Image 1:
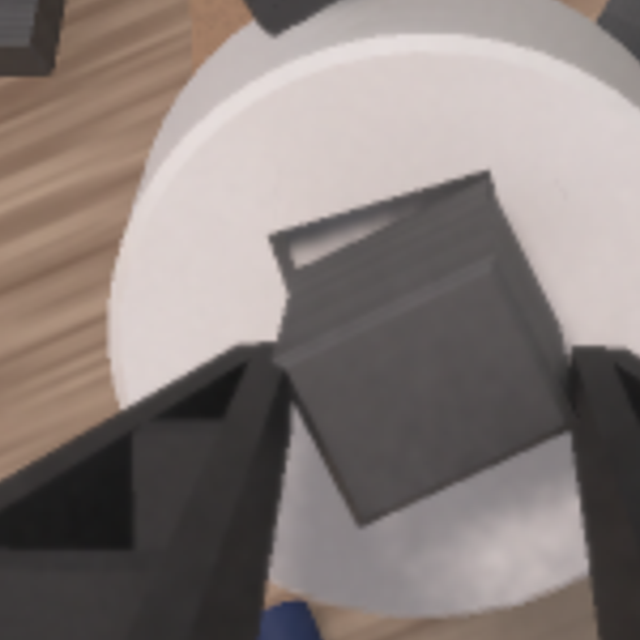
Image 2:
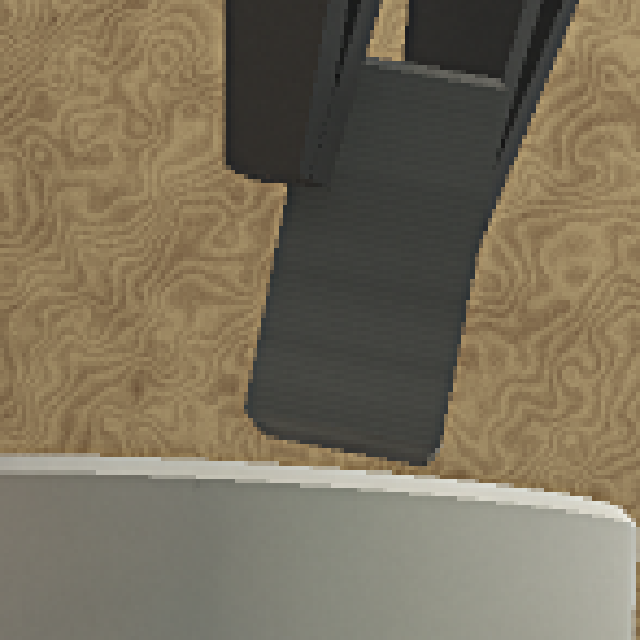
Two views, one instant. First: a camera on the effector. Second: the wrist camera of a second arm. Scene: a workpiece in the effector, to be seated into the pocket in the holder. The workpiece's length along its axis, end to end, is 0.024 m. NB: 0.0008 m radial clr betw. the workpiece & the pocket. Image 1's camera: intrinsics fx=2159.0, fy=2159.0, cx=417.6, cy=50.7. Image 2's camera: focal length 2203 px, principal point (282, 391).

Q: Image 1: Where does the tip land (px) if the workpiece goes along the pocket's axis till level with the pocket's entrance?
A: (427, 279)
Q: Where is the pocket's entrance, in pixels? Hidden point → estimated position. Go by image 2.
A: (344, 495)
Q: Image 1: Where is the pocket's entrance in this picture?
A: (405, 285)
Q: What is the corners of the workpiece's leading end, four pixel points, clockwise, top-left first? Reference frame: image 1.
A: (308, 271), (482, 188), (547, 319), (374, 400)
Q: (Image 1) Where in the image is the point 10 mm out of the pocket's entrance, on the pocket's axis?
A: (407, 340)
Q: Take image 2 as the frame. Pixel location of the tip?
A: (342, 446)
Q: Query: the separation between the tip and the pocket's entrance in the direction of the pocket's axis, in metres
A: 0.0031 m
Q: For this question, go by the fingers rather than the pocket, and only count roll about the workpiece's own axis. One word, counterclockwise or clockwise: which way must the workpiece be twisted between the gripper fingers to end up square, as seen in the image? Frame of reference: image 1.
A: clockwise
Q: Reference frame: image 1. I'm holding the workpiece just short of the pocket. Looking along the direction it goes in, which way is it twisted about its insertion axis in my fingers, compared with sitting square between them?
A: Counterclockwise
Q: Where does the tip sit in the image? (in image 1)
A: (428, 295)
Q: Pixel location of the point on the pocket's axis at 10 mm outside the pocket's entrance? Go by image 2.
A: (354, 344)
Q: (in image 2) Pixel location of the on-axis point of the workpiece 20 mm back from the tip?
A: (400, 147)
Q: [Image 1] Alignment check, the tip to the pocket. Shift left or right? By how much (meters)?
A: left, 0.0016 m
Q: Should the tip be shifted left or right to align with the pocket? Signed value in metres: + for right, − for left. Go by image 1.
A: -0.0016
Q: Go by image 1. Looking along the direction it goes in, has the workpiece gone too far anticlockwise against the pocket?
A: Yes
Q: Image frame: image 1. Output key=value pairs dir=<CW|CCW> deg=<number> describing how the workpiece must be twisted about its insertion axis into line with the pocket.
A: dir=CW deg=9
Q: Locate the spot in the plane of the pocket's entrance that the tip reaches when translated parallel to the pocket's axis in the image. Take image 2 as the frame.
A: (339, 493)
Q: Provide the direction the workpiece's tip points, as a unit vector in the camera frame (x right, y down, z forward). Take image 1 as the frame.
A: [0.01, -0.15, 0.99]
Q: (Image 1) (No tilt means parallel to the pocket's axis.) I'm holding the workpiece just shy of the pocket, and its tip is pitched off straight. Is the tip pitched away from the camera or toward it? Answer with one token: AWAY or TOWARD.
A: AWAY
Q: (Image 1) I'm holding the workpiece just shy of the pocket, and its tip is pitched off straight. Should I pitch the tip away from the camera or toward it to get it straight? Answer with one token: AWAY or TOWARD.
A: TOWARD
